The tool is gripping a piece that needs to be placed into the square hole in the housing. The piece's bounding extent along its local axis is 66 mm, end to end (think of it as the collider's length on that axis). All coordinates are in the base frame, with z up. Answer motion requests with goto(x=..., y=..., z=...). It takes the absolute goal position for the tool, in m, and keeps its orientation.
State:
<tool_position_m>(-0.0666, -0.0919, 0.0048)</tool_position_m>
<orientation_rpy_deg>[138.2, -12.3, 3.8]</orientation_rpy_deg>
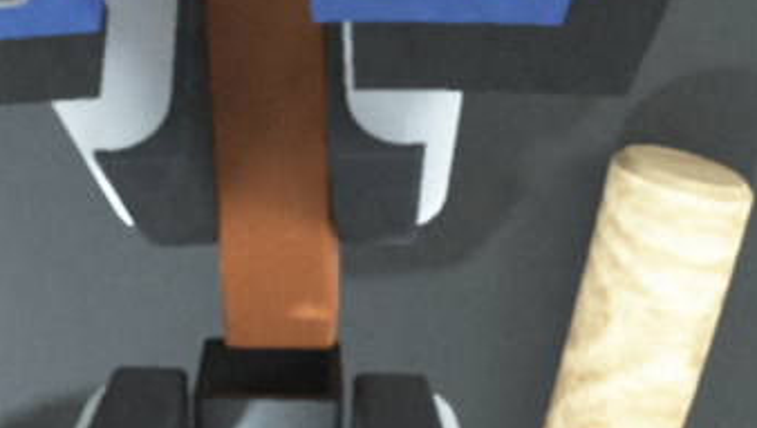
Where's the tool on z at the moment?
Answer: 0.0048 m
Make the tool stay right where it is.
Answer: goto(x=-0.0666, y=-0.0919, z=0.0048)
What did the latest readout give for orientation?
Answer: [138.2, -12.3, 3.8]
